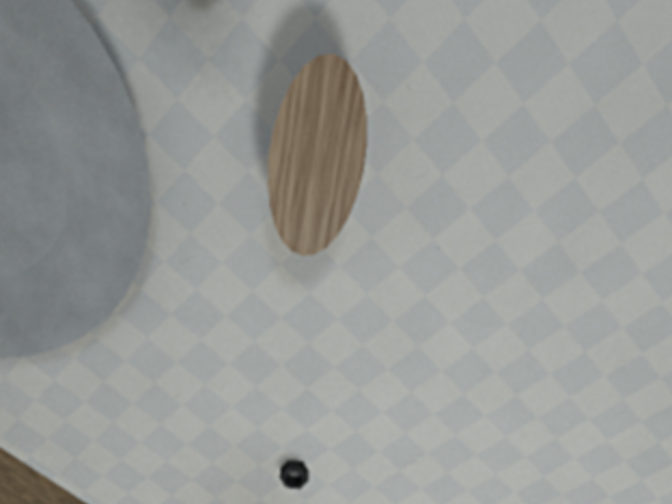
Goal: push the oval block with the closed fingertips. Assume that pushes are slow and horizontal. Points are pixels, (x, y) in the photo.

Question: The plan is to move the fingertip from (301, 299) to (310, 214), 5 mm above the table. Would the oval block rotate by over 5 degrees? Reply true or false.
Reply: false
